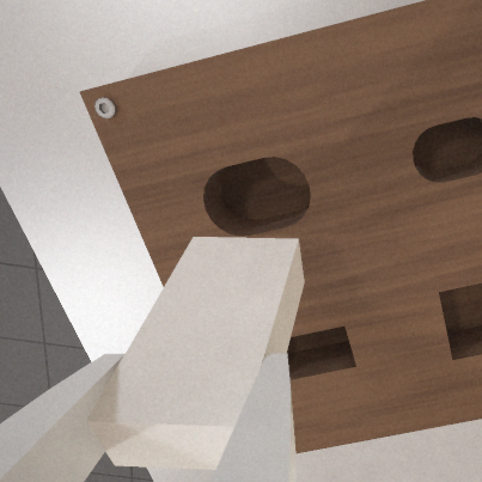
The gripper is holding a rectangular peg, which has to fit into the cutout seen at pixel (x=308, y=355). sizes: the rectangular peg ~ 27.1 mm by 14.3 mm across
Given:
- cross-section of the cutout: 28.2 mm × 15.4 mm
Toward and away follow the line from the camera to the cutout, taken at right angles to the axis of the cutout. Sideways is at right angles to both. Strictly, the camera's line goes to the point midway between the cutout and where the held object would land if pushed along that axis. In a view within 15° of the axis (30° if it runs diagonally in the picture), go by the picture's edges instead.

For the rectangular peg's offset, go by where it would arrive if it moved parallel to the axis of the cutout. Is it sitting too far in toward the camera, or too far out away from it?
Too far in toward the camera
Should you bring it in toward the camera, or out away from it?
Out away from it
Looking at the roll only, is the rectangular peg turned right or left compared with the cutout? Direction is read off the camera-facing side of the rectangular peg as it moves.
right
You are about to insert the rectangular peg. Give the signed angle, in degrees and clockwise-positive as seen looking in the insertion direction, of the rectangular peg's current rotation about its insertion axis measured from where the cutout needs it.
+13°
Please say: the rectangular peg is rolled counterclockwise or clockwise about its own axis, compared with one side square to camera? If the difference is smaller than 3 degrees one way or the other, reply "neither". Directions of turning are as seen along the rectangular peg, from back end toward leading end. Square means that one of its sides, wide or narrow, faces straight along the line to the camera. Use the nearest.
counterclockwise
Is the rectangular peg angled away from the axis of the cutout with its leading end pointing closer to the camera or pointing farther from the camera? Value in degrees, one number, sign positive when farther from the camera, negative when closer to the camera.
-17
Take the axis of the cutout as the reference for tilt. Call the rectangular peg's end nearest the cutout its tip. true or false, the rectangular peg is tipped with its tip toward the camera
true
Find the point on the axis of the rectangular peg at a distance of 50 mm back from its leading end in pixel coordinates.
[184, 423]
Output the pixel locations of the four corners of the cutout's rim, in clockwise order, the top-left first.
[259, 343], [344, 325], [356, 366], [274, 383]
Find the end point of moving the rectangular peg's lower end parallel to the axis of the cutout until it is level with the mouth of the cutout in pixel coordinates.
[264, 240]
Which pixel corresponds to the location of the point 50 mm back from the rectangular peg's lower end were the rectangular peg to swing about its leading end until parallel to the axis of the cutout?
[180, 358]
